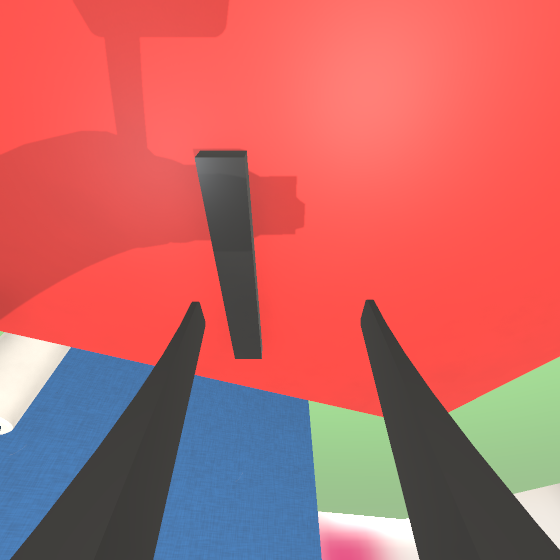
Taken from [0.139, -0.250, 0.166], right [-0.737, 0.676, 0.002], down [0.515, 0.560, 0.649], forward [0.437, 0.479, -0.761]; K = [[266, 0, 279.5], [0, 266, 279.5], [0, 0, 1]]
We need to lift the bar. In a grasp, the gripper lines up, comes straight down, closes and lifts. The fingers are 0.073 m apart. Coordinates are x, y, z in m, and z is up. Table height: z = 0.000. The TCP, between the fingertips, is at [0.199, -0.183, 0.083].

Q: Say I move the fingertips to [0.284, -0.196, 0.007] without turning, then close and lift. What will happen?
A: A finger hits the bar on the way in.

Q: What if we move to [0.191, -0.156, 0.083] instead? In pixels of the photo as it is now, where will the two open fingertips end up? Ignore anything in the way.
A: [257, 332] and [405, 330]

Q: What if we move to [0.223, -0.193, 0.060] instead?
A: [169, 292] and [304, 291]
